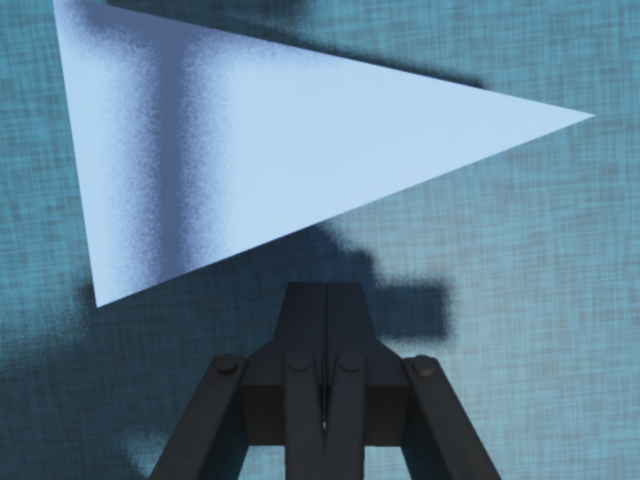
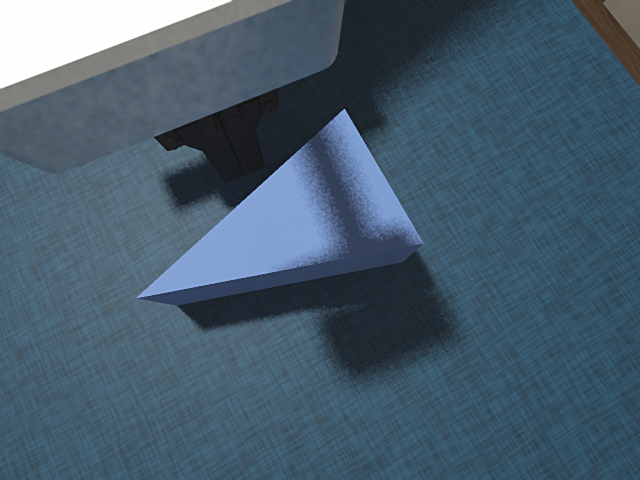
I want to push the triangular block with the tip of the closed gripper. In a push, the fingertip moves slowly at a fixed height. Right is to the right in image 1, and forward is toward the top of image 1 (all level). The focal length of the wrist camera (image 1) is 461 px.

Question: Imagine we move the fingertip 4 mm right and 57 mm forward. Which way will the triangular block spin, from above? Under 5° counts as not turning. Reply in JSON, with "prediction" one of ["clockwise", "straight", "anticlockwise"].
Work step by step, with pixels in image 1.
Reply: The push goes from (324, 310) to (340, 100).
In image 1, it goes mostly up.
The center of mass is at (261, 150). Projected to the push's height, it's at (265, 151).
The push's line passes right of the center of mass.
Pushing up, right of the center of mass, turns it counterclockwise.
Answer: {"prediction": "anticlockwise"}
